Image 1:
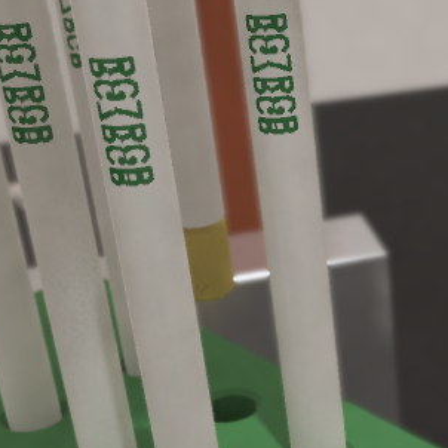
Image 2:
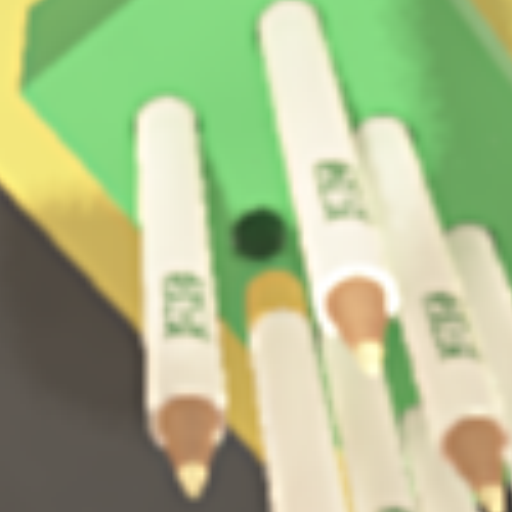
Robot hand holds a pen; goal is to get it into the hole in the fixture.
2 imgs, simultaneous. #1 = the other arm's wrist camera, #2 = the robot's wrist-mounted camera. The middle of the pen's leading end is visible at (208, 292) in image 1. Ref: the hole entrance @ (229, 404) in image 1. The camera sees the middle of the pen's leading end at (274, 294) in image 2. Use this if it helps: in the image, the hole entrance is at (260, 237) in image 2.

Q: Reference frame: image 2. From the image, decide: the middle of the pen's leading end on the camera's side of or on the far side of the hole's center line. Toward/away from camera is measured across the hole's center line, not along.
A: Camera's side
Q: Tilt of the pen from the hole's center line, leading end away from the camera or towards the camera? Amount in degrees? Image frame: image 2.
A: Away, 1°
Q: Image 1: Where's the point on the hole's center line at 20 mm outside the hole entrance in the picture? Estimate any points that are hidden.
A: (211, 285)
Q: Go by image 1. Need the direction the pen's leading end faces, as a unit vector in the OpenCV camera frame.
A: [0.02, 0.85, 0.52]
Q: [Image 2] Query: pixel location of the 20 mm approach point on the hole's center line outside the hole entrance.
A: (271, 306)
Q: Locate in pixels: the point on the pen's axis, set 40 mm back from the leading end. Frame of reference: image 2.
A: (302, 460)
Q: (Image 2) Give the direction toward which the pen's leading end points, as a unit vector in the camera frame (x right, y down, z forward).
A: [-0.02, -0.58, 0.81]
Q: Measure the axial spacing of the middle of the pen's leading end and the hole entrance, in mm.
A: 19.6 mm
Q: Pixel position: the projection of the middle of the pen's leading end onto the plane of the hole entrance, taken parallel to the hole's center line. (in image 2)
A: (263, 227)
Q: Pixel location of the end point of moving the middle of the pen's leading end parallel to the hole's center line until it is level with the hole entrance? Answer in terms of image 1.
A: (226, 410)
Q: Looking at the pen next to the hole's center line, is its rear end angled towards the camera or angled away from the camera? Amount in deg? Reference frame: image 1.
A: Towards, 1°
